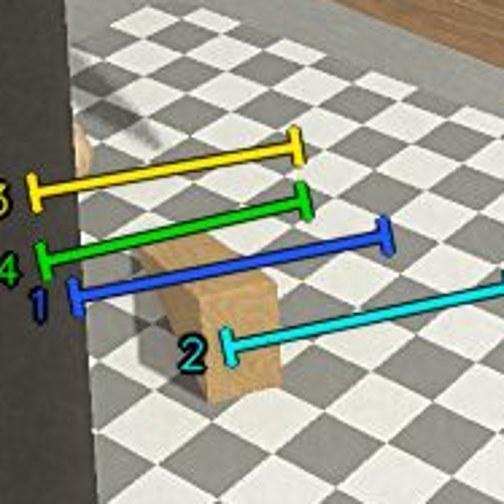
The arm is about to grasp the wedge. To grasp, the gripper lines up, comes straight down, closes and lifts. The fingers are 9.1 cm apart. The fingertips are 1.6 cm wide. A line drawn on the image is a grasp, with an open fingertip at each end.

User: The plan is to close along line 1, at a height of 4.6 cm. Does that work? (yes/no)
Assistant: no
